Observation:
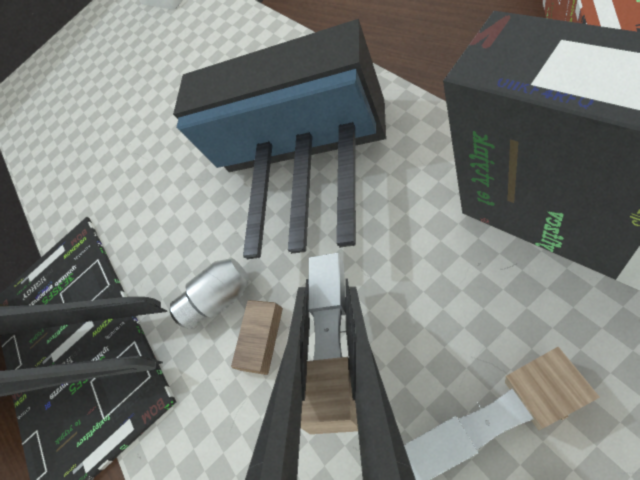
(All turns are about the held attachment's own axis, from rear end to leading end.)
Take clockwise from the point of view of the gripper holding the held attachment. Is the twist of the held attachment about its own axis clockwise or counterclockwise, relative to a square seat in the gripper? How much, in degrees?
15° counterclockwise
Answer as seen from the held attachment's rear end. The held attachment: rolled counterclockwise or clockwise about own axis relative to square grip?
Counterclockwise
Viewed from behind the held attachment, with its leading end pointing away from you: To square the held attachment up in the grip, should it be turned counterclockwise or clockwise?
Clockwise
